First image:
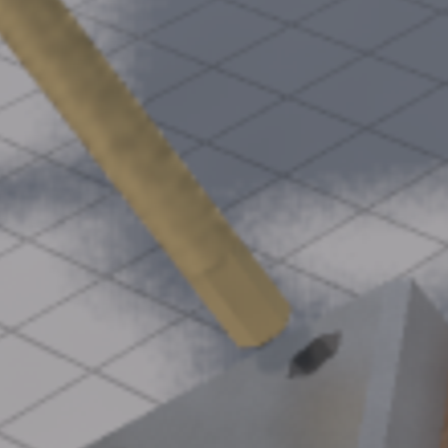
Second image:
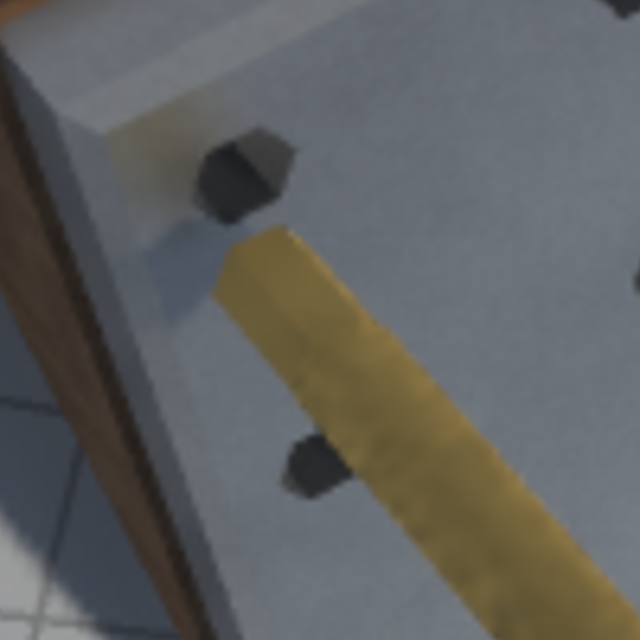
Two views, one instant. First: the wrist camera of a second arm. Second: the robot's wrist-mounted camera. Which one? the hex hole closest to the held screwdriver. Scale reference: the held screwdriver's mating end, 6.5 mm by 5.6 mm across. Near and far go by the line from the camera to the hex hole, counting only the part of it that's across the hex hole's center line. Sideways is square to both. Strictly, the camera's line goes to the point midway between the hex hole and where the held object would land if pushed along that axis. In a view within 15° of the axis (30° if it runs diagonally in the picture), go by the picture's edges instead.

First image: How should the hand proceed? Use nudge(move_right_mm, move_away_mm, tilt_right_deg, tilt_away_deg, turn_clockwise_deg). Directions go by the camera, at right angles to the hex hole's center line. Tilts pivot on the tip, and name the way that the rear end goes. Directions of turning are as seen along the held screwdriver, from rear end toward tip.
nudge(2.0, -3.0, -3, 1, -5)
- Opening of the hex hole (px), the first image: (314, 355)
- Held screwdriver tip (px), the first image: (267, 330)
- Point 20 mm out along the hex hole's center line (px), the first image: (187, 203)
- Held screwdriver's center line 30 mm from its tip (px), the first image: (84, 89)
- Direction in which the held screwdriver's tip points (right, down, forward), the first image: [0.47, 0.69, 0.55]
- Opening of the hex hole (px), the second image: (243, 176)
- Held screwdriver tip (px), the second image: (259, 267)
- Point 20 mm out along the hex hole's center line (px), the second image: (425, 393)
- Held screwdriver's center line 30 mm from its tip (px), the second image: (538, 595)
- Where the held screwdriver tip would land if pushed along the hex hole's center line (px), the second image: (226, 227)
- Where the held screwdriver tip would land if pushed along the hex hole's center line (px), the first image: (291, 358)
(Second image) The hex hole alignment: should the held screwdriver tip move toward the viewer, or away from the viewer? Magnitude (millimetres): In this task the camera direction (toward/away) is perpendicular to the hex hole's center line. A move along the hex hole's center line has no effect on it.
Toward, 2.5 mm
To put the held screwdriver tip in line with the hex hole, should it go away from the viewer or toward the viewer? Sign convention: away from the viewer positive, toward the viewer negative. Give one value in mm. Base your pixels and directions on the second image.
-2.5
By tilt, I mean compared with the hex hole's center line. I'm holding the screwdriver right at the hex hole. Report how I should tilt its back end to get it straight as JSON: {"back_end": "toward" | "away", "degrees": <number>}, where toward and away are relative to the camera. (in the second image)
{"back_end": "away", "degrees": 3}
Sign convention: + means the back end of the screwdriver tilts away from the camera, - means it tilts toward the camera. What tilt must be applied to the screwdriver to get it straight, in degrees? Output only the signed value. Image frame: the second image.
+3
